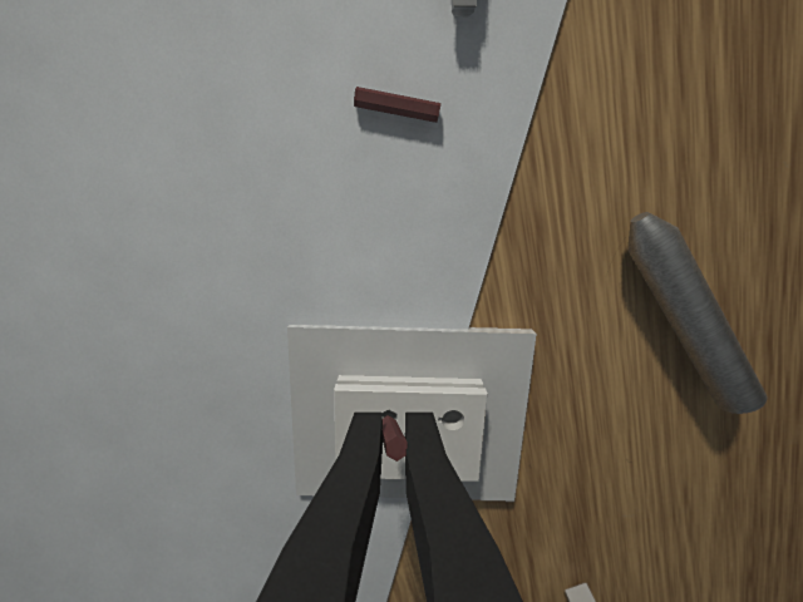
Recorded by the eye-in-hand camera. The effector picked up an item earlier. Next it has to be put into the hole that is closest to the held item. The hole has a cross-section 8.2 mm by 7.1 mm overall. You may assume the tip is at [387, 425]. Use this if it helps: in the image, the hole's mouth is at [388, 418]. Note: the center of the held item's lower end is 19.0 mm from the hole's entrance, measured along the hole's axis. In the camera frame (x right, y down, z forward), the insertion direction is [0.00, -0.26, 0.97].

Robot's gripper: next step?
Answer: Tilt the item's back end 5° left and 22° away from the camera, pivoting on its tip. Shift the item 10 mm away from the camera. Then slide it straight in.
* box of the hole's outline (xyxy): [380, 410, 397, 426]
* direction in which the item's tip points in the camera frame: [-0.11, 0.12, 0.99]
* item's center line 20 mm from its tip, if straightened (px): [385, 461]
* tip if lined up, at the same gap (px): [387, 446]
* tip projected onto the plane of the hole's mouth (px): [389, 398]
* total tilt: 23°
